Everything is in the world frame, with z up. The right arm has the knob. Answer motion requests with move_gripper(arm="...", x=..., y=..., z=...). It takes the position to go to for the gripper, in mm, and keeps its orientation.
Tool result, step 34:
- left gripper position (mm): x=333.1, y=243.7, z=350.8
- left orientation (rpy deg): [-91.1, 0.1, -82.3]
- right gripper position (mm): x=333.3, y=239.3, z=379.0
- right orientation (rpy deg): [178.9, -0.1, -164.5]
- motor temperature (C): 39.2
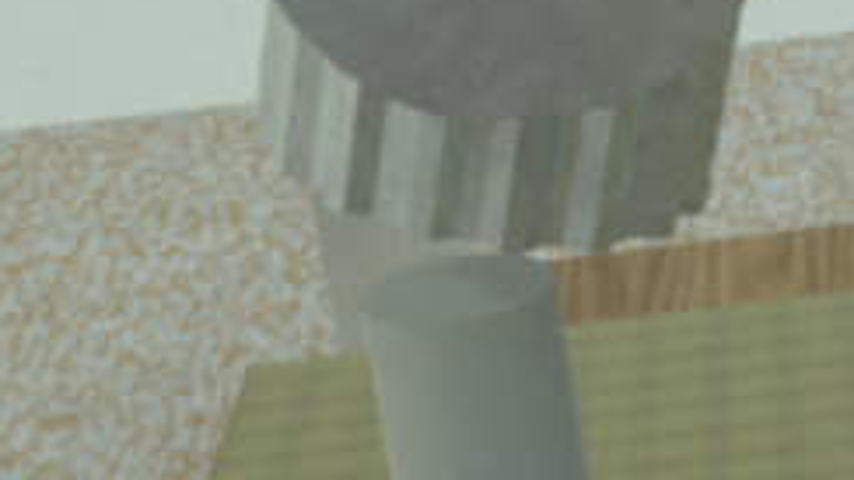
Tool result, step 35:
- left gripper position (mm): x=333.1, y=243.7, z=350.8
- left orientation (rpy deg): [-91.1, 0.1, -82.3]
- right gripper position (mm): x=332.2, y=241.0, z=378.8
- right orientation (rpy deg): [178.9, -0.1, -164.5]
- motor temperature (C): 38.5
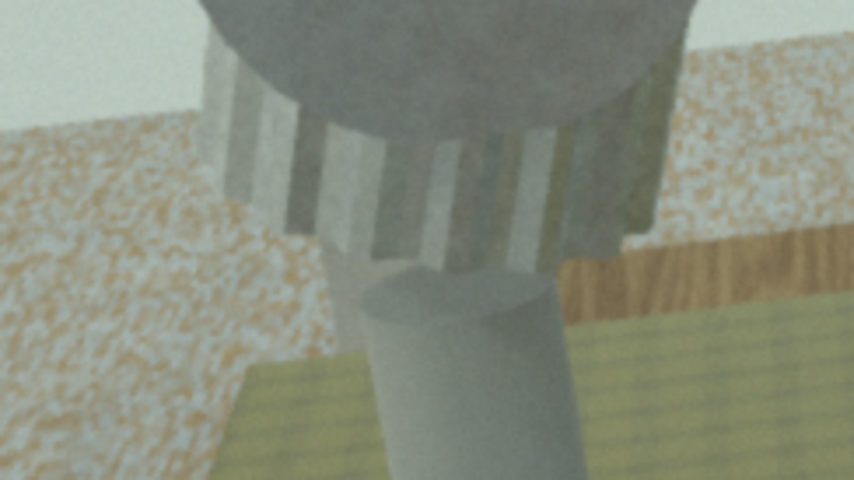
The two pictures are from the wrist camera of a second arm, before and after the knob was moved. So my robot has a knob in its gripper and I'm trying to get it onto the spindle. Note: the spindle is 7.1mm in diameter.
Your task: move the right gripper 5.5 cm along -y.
move_gripper(arm="right", x=332.2, y=186.0, z=378.8)
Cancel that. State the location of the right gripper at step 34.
x=333.3, y=239.3, z=379.0
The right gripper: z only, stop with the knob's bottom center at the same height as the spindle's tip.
move_gripper(arm="right", x=332.2, y=241.0, z=373.8)
